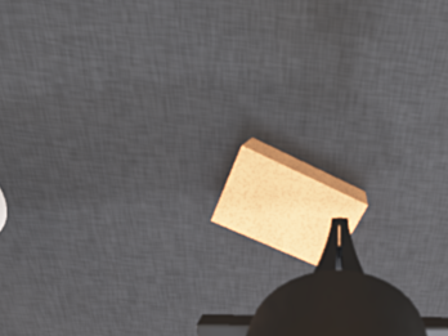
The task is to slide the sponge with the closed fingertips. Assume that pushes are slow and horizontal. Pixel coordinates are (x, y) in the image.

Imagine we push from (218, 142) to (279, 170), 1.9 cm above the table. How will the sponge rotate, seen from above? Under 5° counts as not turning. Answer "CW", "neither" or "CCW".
CW

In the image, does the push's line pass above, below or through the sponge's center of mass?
Above it

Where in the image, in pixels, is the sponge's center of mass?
(291, 205)
